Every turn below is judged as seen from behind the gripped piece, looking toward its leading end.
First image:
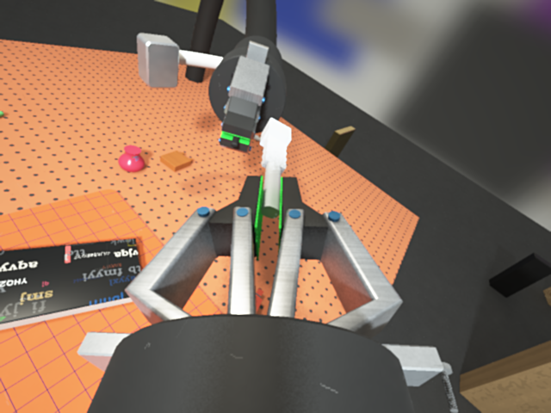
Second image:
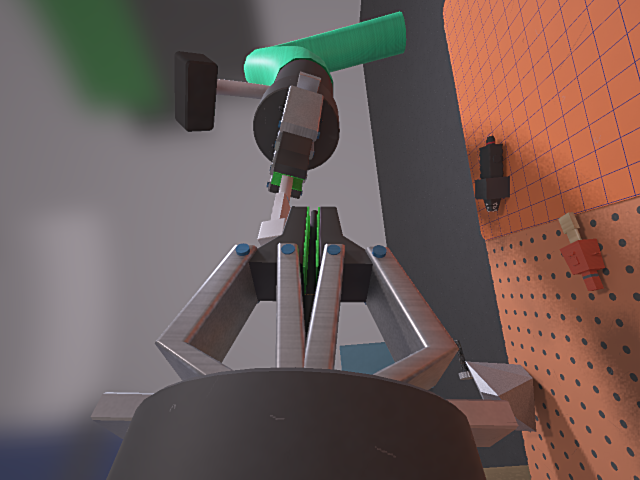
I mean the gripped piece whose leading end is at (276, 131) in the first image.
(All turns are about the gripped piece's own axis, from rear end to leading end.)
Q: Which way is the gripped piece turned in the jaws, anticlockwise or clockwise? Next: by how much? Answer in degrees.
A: Clockwise, 29 degrees
